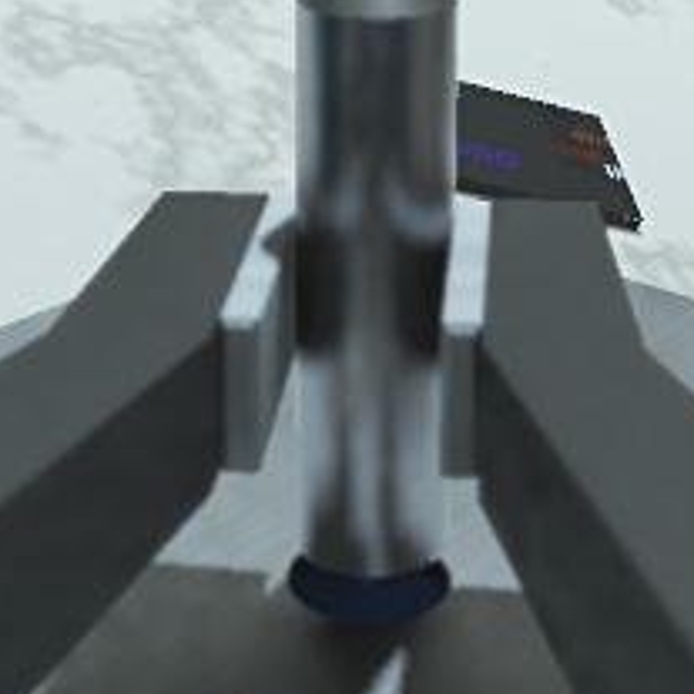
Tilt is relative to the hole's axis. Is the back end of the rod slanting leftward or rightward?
It slants leftward.

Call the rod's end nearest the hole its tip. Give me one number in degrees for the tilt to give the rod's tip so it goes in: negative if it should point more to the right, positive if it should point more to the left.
+3°
